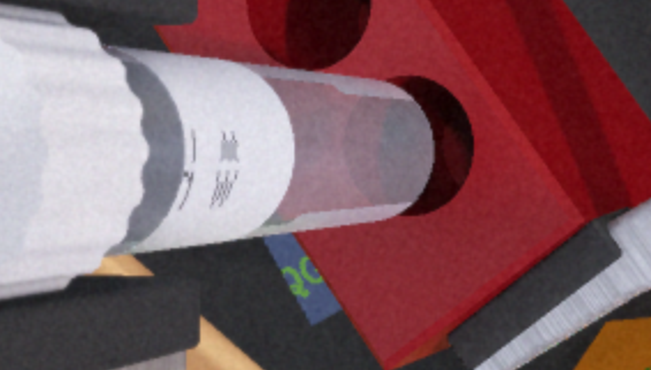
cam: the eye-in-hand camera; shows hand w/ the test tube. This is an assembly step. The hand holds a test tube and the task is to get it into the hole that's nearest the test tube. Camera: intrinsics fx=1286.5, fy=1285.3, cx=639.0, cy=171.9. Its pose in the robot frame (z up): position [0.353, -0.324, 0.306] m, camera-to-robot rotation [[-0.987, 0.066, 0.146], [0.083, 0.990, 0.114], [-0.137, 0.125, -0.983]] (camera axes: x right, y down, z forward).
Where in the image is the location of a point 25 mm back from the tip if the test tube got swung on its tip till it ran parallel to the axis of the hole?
[248, 153]

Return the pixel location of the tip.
[370, 150]

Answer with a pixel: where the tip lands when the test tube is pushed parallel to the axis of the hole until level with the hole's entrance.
[410, 149]

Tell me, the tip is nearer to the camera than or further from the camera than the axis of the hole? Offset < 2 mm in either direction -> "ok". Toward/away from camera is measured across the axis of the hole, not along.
ok

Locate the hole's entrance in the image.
[408, 145]

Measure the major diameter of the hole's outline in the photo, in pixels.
141

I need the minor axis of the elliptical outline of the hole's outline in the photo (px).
129

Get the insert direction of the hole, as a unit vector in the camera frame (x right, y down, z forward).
[0.26, -0.03, 0.97]

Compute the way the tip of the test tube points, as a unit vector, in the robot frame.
[-0.07, 0.11, -0.99]

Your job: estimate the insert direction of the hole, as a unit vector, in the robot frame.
[-0.11, 0.10, -0.99]

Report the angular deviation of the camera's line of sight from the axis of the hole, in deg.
25

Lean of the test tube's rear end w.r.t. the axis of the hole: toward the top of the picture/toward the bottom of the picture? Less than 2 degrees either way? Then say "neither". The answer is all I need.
neither

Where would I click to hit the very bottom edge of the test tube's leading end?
[372, 214]

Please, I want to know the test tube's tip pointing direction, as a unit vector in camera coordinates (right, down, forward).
[0.22, -0.02, 0.98]

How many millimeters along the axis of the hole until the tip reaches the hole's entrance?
10.4 mm

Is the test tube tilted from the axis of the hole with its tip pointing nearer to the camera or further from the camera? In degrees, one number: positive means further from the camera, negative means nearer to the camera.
2

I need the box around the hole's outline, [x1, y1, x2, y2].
[344, 75, 474, 216]
